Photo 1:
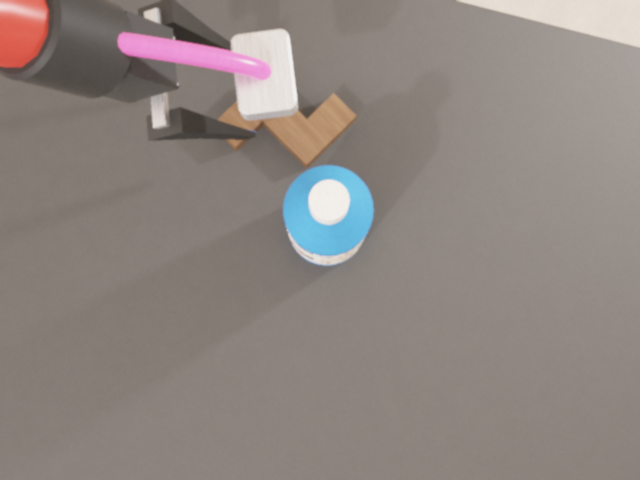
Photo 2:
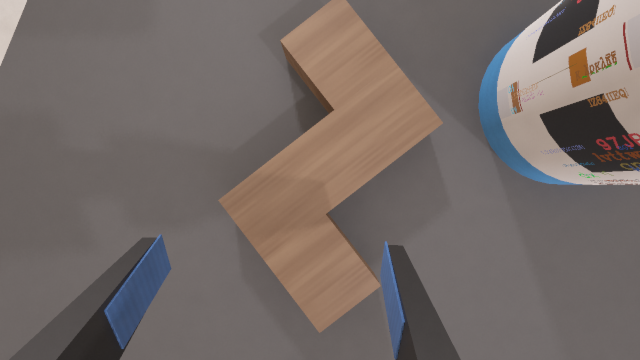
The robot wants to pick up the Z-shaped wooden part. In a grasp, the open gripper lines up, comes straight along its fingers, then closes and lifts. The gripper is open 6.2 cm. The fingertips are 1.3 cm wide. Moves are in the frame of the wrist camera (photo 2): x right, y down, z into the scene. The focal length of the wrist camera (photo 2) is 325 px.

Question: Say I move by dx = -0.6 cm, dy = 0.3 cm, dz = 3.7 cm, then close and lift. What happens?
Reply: A finger hits the Z-shaped wooden part on the way in.
